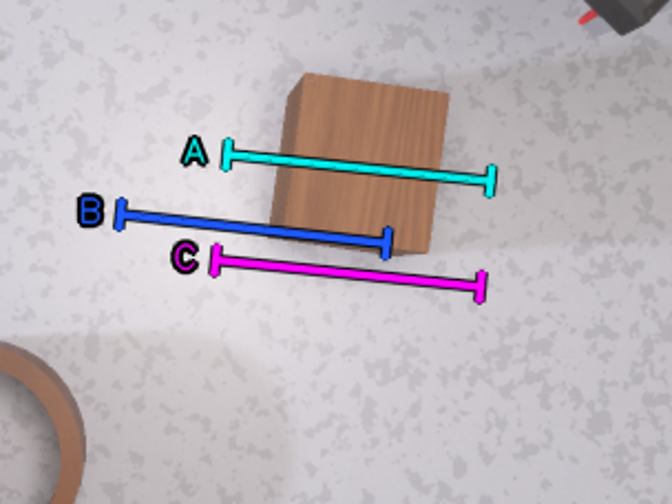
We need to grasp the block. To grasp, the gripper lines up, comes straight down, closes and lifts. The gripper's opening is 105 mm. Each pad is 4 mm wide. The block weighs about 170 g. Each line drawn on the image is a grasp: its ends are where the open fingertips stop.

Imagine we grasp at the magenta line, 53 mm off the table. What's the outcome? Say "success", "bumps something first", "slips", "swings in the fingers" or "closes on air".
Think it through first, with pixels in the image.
Open fingertips: (215, 260) and (480, 286)
Way in: clear.
Between the pads: nothing. They close 8 mm to the side of it.
Answer: closes on air
